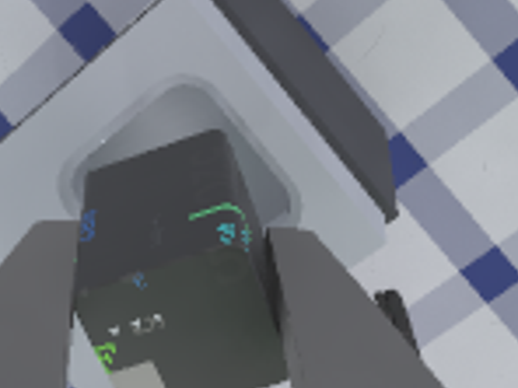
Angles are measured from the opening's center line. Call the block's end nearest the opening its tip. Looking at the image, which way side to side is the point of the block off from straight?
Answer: Left
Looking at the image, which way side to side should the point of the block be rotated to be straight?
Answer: Right
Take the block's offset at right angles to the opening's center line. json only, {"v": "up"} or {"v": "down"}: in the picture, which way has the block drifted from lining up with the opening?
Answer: {"v": "up"}
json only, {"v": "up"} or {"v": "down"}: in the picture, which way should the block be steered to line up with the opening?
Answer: {"v": "down"}
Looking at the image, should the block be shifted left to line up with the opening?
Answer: Yes
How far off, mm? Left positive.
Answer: -2.0 mm
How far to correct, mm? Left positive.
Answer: 2.0 mm
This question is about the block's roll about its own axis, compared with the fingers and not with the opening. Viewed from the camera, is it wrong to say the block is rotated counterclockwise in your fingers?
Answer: No
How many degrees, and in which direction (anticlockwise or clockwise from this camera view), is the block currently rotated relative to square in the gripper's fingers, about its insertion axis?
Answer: 23°, anticlockwise
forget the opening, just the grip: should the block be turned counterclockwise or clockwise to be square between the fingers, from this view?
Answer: clockwise
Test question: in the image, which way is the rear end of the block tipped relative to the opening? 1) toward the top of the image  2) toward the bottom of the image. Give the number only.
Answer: 2
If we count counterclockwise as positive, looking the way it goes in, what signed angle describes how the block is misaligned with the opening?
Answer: -21°
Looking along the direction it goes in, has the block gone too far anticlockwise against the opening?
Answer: No
